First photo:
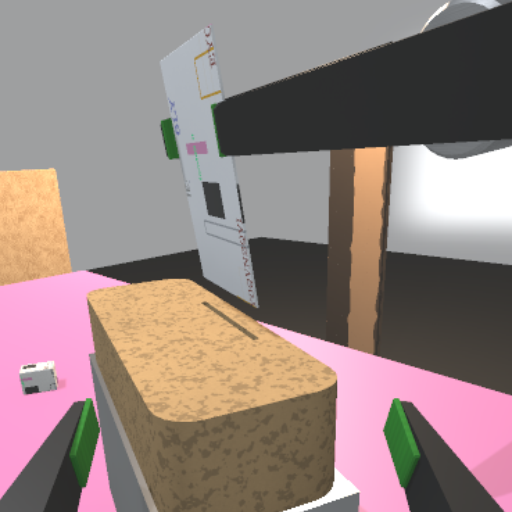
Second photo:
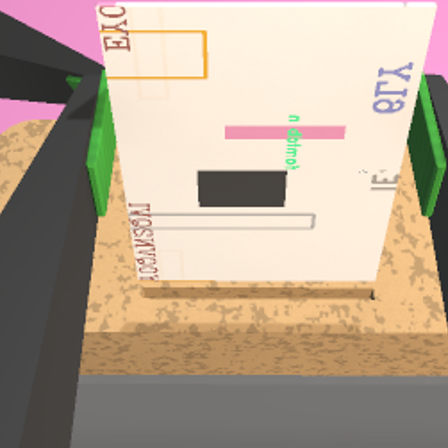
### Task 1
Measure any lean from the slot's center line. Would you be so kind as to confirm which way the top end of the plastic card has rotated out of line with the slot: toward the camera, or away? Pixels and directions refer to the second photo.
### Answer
Away
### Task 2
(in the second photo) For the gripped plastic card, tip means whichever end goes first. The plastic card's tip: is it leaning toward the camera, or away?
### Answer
toward
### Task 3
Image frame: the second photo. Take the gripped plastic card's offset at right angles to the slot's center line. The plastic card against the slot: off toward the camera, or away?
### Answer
toward the camera
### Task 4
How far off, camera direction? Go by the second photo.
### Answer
1.0 mm too close to the camera.
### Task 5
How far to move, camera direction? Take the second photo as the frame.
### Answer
1.0 mm away from the camera.
